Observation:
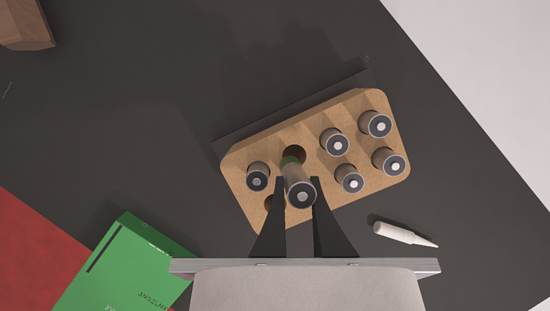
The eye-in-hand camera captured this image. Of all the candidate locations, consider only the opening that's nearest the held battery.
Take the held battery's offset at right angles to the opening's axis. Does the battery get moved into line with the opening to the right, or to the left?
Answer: right
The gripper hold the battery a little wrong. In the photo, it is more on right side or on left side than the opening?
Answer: Left side
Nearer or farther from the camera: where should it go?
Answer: nearer
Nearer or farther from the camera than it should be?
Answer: farther
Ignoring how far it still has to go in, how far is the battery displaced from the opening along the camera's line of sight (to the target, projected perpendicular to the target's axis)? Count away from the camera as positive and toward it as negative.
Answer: +5.2 mm
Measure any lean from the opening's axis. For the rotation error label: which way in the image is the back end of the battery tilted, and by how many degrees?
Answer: Right, 4°
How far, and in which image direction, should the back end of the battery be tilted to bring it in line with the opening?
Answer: 4° to the left
